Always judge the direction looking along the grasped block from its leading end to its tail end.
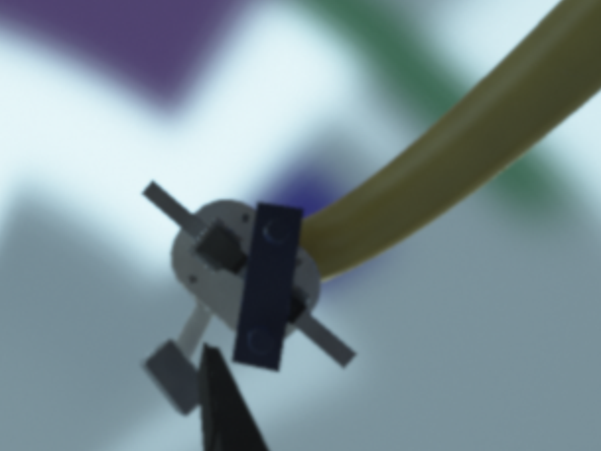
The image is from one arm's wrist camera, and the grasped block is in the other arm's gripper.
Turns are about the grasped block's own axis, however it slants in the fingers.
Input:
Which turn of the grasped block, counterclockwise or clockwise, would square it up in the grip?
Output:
clockwise
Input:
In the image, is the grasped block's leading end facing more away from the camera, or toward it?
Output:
toward
